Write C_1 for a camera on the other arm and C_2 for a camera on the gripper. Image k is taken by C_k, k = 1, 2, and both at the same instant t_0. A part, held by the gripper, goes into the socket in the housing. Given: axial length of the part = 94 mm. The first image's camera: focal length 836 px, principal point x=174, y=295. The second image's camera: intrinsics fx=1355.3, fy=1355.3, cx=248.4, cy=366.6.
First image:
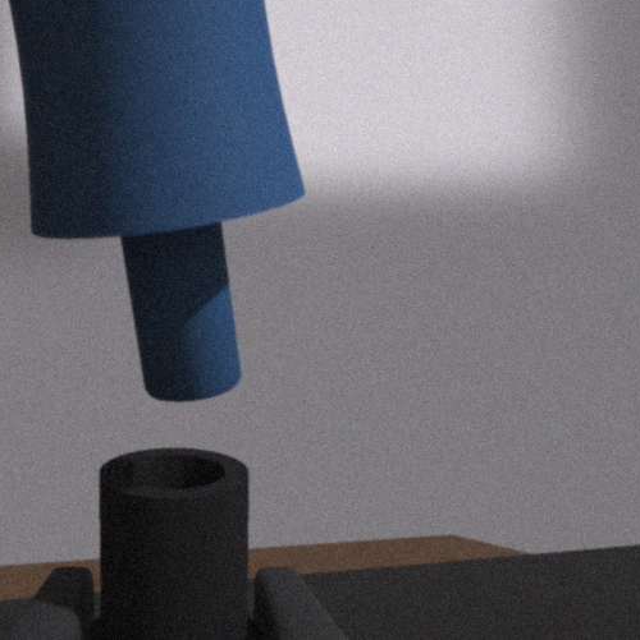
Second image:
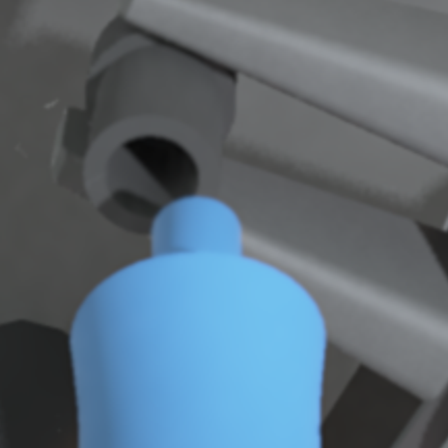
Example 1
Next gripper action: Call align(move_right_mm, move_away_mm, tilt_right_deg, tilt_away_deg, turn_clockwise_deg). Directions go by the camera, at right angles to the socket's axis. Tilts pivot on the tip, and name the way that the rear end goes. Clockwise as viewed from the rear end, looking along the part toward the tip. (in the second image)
align(-4.8, 0.1, -3, -10, 0)
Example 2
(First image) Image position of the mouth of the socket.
x=174, y=470
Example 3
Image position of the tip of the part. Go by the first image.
x=193, y=384
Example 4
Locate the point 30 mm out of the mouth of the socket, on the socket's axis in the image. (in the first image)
x=174, y=148
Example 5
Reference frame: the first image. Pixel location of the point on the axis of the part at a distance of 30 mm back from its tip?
x=141, y=29
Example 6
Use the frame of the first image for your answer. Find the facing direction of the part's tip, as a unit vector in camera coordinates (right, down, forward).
[0.14, 0.96, 0.23]
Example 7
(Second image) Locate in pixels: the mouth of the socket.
x=152, y=177
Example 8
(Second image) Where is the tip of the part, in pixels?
x=196, y=229
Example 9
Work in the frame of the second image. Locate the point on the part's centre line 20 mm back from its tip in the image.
x=199, y=382
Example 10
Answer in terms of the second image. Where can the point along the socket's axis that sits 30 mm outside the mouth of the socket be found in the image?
x=132, y=353
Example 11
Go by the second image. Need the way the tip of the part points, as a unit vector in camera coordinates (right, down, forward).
[-0.04, -0.74, 0.67]
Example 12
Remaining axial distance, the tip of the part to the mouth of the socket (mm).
9.4 mm
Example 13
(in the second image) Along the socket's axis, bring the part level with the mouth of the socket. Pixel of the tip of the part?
x=199, y=180
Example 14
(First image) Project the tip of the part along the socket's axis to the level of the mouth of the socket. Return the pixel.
x=193, y=488
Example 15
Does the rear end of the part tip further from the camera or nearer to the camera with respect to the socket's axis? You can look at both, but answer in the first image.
Nearer
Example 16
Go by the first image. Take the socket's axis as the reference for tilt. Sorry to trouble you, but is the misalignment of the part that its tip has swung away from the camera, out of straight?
Yes
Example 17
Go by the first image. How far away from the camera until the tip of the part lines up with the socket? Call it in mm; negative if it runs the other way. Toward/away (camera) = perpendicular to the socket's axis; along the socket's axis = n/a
4.5
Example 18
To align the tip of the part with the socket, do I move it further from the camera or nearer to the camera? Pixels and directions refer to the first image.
Further
